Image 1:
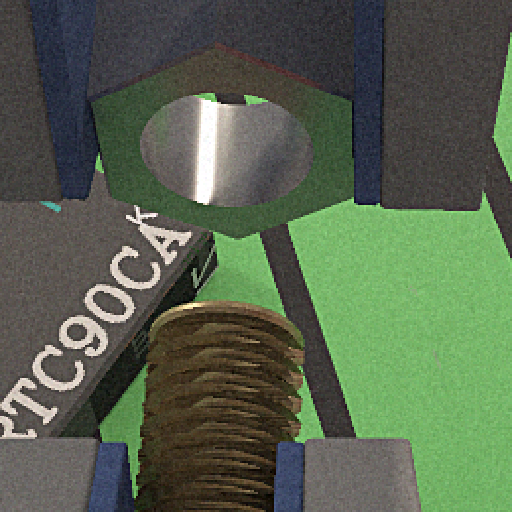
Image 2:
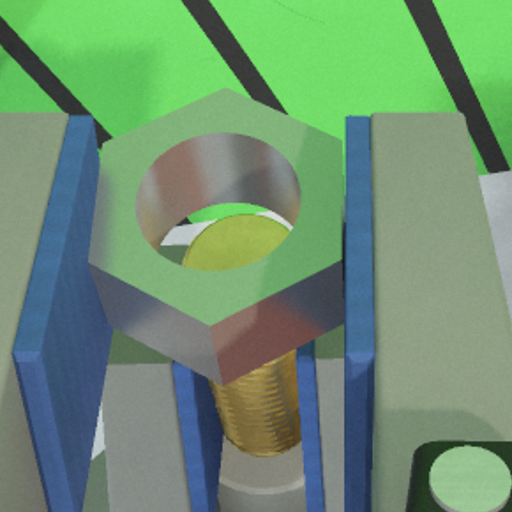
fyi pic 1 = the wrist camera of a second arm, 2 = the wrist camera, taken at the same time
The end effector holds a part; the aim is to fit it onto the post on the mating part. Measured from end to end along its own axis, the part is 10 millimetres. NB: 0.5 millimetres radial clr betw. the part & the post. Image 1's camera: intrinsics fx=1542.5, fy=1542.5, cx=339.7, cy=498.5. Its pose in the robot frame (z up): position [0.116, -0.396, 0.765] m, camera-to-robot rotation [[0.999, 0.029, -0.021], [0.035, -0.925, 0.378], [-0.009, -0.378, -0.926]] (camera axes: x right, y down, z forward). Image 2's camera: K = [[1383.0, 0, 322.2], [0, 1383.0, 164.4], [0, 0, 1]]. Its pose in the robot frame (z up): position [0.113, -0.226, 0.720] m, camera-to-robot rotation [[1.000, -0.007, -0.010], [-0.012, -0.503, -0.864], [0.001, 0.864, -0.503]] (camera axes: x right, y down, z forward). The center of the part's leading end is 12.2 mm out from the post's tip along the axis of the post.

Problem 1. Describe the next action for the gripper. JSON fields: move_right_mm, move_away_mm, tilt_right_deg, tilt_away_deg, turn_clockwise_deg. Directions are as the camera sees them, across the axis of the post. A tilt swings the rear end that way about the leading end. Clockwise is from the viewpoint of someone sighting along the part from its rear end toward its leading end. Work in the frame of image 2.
{"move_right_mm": 1.3, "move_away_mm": 5.5, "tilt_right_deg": 0, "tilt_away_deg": -7, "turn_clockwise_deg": 0}
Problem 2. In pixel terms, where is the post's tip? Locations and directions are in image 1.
(227, 334)
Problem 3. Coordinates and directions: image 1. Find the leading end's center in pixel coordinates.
(227, 152)
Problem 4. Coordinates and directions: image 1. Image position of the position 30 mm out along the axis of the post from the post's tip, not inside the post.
(249, 5)
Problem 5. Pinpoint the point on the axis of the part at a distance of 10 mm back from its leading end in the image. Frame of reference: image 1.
(232, 50)
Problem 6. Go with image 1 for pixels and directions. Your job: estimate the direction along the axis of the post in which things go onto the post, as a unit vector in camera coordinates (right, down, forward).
[-0.03, 0.93, -0.35]
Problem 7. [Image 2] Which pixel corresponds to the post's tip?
(244, 267)
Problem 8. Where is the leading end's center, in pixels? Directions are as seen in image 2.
(230, 267)
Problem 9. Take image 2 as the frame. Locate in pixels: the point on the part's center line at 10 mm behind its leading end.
(218, 200)
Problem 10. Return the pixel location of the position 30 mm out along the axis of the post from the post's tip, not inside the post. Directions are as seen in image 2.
(219, 98)
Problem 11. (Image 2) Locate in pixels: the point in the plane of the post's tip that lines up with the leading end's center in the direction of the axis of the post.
(239, 323)
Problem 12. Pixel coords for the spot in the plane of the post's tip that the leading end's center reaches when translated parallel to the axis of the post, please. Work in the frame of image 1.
(216, 298)
